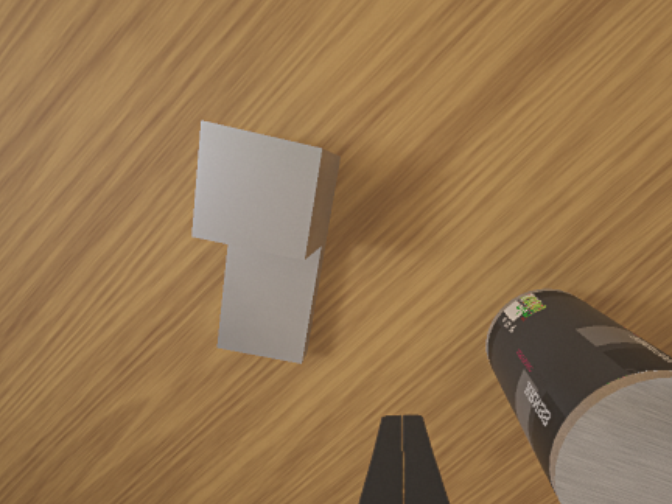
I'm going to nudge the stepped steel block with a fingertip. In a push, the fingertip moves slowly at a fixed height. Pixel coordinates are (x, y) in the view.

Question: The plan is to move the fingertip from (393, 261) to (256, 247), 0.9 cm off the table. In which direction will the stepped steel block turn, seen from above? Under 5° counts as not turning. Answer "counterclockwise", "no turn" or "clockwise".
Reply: clockwise
